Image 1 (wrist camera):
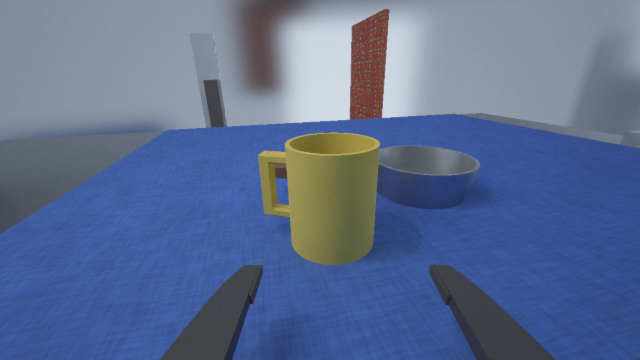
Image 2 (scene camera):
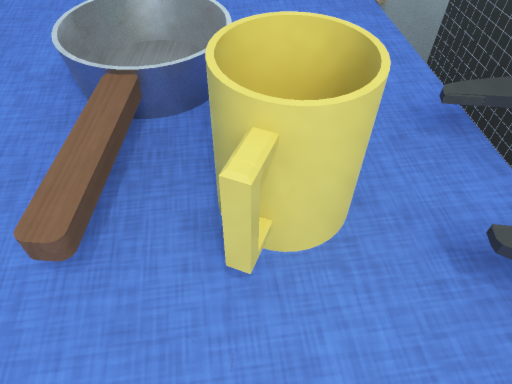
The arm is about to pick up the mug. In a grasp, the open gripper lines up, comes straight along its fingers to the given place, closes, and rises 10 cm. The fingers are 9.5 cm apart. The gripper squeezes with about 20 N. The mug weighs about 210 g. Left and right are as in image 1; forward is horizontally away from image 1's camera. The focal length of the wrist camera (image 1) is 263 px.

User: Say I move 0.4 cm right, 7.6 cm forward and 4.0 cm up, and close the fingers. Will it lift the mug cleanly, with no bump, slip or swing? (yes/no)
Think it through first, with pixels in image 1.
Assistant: Open fingertips: [281, 161] and [403, 160]
Their height above the table: 8.0 cm
Way in: clear.
The fingers overlap it by 2.6 cm from their tips.
Width at the pads: 6.9 cm
Once gripped, the pads press on it about 20° from head-on.
Weight: about 210 g
Center of mass: [325, 199]
The pads can hold that.
Answer: yes

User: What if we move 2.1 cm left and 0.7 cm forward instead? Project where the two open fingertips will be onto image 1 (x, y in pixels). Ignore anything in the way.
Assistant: [229, 260] and [388, 260]

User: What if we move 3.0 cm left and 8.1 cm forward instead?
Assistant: [247, 204] and [357, 204]

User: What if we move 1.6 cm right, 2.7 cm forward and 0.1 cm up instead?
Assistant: [294, 240] and [437, 239]

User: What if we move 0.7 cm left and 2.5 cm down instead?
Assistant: [255, 301] and [412, 301]

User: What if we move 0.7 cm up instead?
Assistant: [261, 257] and [431, 257]

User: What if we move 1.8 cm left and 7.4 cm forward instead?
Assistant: [259, 208] and [373, 207]

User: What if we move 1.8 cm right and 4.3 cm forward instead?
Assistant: [299, 227] and [431, 227]
